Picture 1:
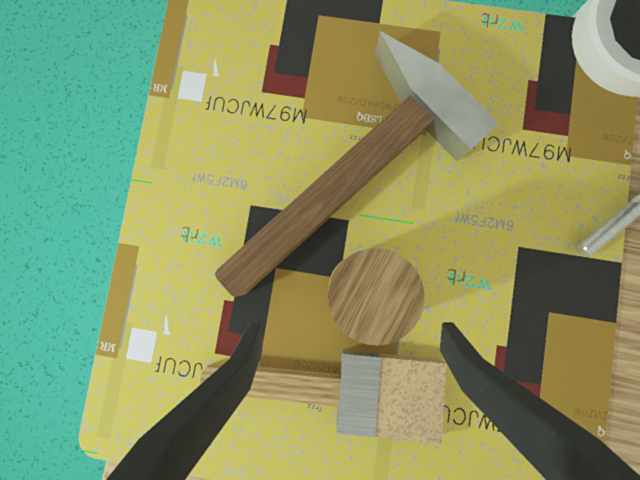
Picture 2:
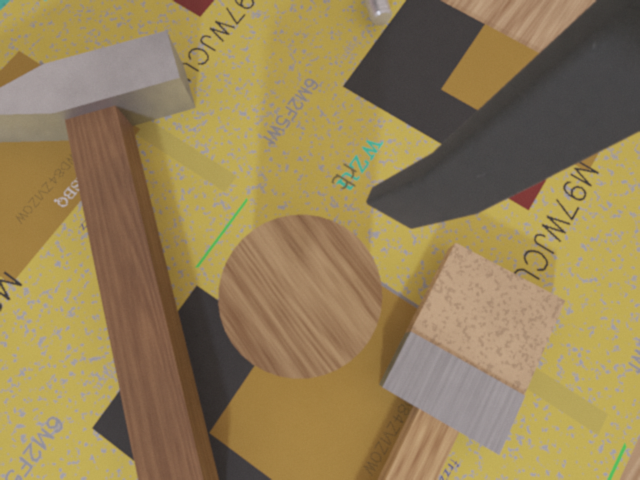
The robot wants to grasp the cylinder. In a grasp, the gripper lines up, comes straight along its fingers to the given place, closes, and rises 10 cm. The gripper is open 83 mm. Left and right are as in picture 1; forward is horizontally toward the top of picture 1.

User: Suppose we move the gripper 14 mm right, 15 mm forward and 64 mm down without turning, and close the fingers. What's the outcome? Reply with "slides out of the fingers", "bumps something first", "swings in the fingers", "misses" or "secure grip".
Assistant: secure grip

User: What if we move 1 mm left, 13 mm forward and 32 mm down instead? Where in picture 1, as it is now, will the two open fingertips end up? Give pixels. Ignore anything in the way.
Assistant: (271, 303) and (420, 303)

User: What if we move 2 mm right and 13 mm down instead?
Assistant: (271, 332) and (437, 332)

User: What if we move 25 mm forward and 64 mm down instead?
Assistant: (280, 279) and (408, 278)

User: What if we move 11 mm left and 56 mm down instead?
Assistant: (261, 320) and (394, 319)
